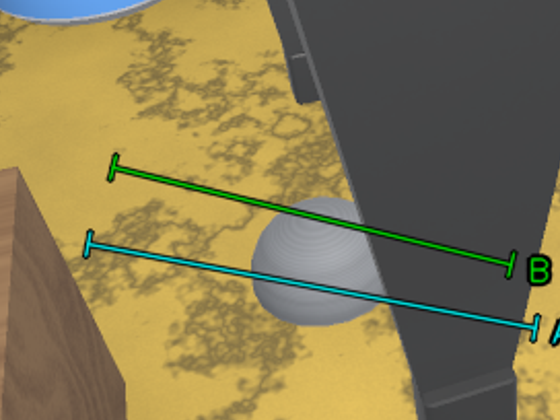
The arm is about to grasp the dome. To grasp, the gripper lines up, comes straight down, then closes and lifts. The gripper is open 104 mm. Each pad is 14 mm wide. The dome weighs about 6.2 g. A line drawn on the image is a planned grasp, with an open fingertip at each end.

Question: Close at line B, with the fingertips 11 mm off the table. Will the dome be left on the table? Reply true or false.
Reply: true
